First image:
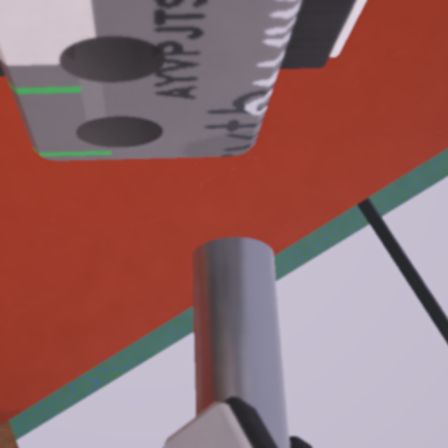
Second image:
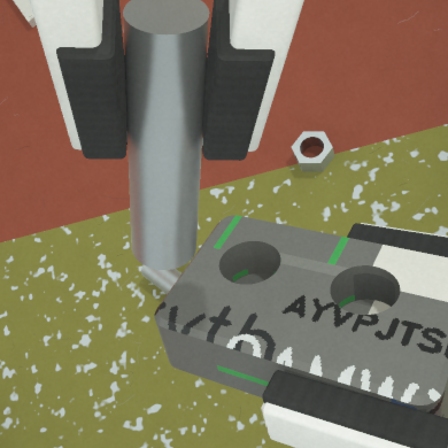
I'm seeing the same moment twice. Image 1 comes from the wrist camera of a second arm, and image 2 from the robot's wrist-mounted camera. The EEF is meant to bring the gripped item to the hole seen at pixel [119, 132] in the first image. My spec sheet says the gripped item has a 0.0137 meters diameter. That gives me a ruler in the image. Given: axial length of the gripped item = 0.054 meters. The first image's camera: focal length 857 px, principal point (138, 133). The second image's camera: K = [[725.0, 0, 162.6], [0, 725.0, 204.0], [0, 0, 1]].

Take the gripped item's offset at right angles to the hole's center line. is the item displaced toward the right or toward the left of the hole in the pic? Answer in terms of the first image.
toward the right
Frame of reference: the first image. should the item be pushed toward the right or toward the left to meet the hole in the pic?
toward the left
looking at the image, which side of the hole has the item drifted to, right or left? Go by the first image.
right
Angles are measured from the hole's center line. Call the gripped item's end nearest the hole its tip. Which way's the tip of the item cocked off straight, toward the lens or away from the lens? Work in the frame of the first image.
Away
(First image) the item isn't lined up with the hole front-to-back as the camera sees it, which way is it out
back, away from the camera
